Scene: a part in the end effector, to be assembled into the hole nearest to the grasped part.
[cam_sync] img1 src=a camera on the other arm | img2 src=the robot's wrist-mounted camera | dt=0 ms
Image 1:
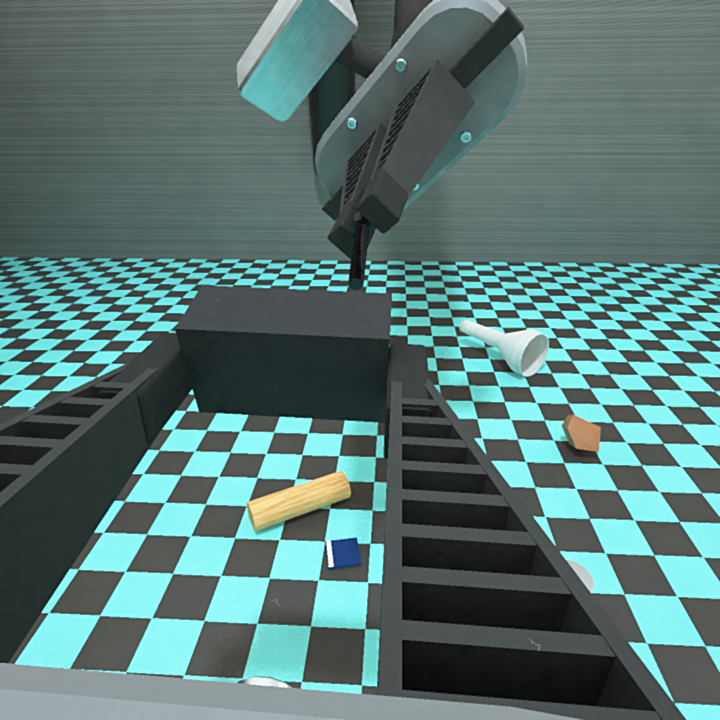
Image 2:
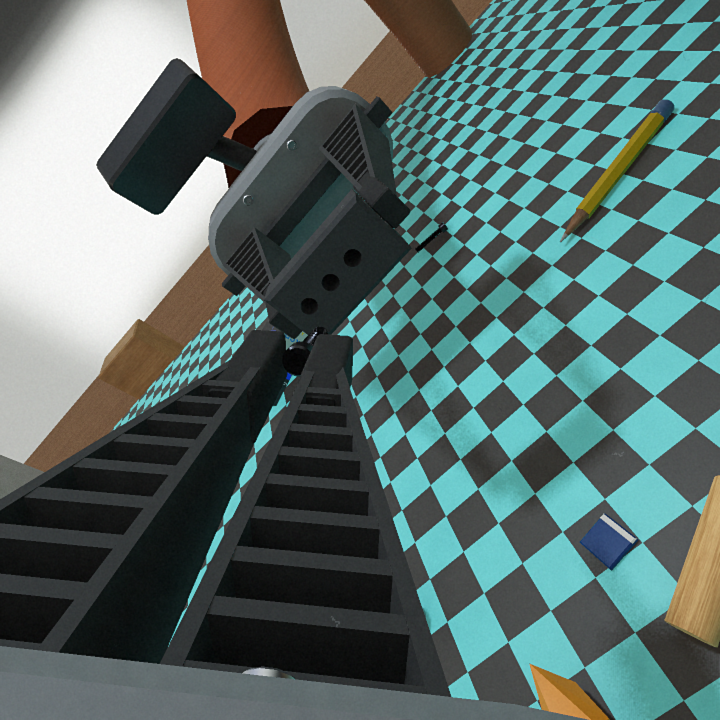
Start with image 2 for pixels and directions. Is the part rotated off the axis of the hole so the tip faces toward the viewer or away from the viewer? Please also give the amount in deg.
away, 9 degrees

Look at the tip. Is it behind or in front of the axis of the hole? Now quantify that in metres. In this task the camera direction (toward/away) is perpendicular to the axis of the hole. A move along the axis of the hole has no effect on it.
in front, 0.0002 m

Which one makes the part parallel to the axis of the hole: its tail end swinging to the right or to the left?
right

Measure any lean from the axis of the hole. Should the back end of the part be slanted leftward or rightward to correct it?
It should be slanted rightward.
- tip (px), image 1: [355, 284]
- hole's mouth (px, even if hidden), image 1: [356, 330]
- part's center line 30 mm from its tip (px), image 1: [362, 223]
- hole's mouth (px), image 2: [309, 306]
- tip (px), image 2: [320, 334]
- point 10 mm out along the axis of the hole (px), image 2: [308, 315]
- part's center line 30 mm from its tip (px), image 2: [299, 359]
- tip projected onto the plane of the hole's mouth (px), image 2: [319, 305]
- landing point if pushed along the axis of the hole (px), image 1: [346, 338]
